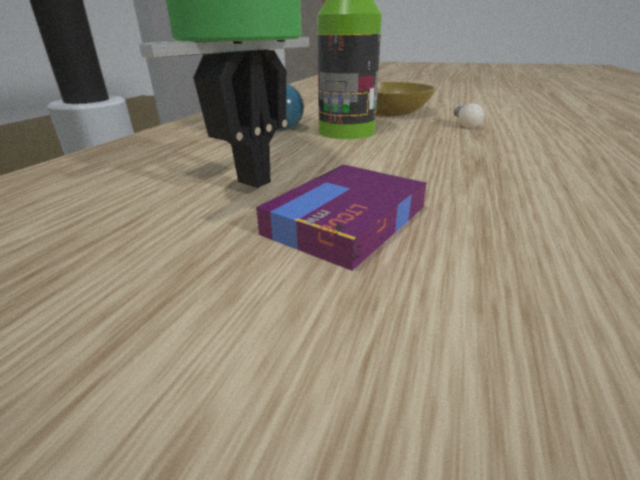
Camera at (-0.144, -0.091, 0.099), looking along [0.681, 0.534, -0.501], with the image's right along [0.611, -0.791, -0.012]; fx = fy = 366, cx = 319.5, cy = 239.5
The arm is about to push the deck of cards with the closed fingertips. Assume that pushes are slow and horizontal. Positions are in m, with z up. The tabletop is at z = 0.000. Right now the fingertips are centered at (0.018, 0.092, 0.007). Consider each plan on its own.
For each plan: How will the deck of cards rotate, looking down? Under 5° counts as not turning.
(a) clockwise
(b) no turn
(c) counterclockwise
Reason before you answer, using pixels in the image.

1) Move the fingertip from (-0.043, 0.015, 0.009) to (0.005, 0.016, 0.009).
Center of mass: (346, 207)
Path: (274, 252) to (333, 214)
The line of the push goes through the center of mass.
That leaves almost no lever to turn it.
Answer: b

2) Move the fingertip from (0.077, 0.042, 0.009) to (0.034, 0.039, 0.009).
Center of mass: (346, 207)
Path: (362, 169) to (330, 188)
Looking along the push, its line passes 0.021 m right of the center of mass.
Pushing on the right turns it counterclockwise.
Answer: c

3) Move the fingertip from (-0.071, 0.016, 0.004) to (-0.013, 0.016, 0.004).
Center of mass: (346, 207)
Path: (225, 289) to (313, 235)
The line of the push goes through the center of mass.
That leaves almost no lever to turn it.
Answer: b
